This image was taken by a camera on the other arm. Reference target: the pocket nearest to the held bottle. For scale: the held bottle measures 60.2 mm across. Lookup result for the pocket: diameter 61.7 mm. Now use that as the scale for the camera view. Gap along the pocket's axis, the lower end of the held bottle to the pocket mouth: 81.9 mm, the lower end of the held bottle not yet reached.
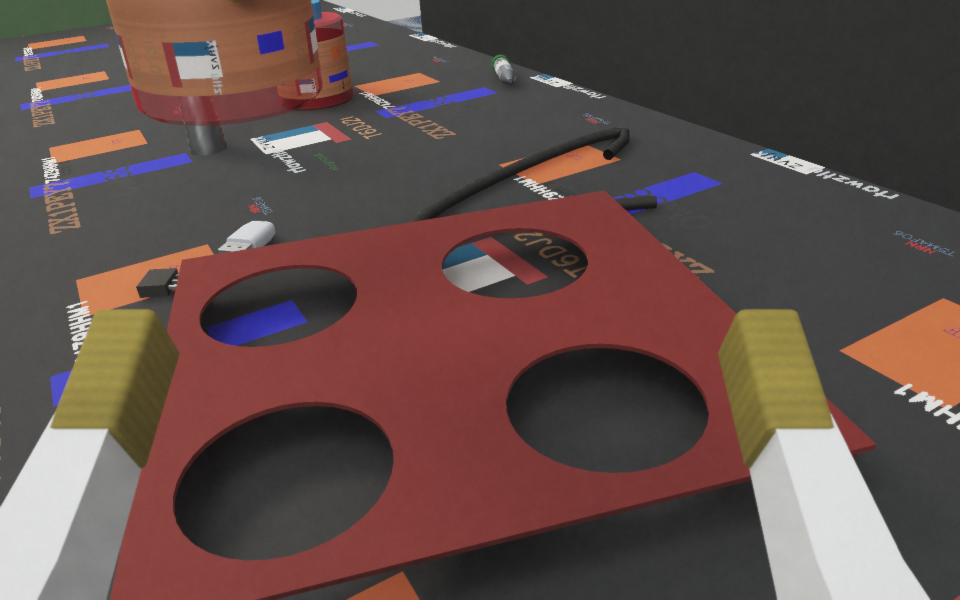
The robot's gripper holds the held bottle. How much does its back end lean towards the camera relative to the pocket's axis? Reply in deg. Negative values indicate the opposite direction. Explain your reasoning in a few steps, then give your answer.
If it were straight, the held bottle would be seen about 76° from end-on
It's seen about 75° from end-on
Its back end leans 76 - 75 = 1° nearer to the camera, so its leading end points further from the camera
=> 1

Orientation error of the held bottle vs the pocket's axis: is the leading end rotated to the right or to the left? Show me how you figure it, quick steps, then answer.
Leading end at [233, 98]
20 mm back along its center line: [220, 36]
If it were straight, that would be at [218, 36]
The difference has a component of 1.9 px to the right
At about 3.23 px/mm, that's 1.9 / 3.23 = 0.6 mm
Its back end leans asin(0.6 / 20) = 2° that way, so its leading end points to the left
=> left
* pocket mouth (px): [279, 302]
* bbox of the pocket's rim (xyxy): [199, 264, 357, 346]
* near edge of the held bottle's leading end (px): [239, 123]
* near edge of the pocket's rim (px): [289, 342]
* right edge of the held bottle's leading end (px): [316, 88]
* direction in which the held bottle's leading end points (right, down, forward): [0.02, 0.85, 0.53]
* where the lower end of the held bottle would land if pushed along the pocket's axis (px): [282, 304]
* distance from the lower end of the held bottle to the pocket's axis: 2.6 mm
